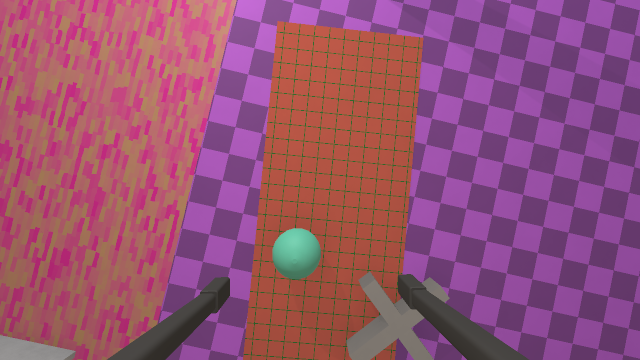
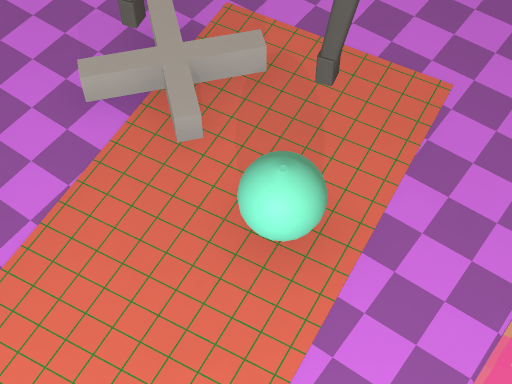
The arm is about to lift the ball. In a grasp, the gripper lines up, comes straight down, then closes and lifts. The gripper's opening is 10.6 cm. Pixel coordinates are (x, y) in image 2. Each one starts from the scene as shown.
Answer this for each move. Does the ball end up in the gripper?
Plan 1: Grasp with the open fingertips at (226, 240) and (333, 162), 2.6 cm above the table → Yes
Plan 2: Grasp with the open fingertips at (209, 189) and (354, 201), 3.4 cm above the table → Yes
